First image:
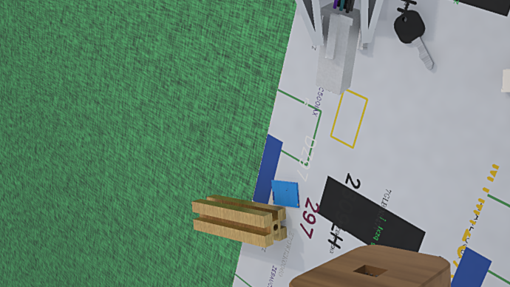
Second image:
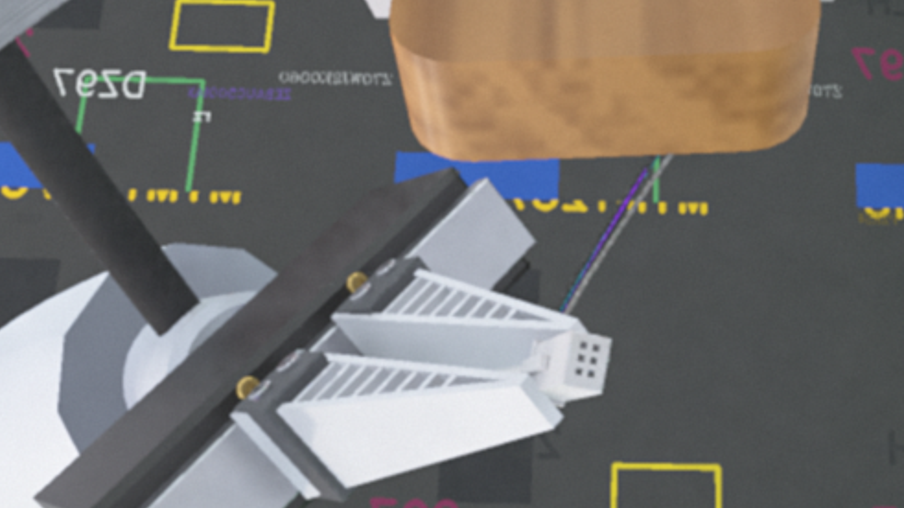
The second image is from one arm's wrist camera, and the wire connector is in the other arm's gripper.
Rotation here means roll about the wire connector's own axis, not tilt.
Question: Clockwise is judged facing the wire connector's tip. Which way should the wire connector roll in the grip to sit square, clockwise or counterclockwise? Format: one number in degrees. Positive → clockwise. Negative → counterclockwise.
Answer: 32

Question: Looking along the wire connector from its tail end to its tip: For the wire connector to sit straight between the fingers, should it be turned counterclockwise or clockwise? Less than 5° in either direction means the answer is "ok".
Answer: counterclockwise

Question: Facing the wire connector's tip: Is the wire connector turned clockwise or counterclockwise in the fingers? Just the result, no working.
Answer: counterclockwise
